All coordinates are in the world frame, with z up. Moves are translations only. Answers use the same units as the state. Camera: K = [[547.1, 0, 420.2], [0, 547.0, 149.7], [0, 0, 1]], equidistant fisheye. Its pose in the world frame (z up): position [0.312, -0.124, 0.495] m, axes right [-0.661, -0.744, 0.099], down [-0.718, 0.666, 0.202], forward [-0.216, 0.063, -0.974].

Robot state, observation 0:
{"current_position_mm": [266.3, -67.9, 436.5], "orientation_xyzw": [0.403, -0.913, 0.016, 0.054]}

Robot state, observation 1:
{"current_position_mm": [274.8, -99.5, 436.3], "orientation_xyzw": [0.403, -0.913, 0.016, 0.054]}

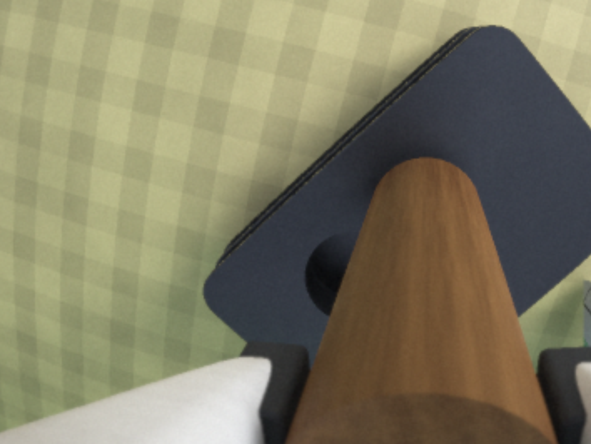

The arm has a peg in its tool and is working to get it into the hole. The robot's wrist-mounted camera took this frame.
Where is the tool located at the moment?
[274.8, -99.5, 436.3]
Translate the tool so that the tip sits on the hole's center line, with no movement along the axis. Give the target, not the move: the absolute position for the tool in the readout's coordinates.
[270.3, -69.5, 436.3]
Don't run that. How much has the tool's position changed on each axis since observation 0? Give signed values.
[8.5, -31.6, -0.2]
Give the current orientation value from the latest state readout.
[0.403, -0.913, 0.016, 0.054]
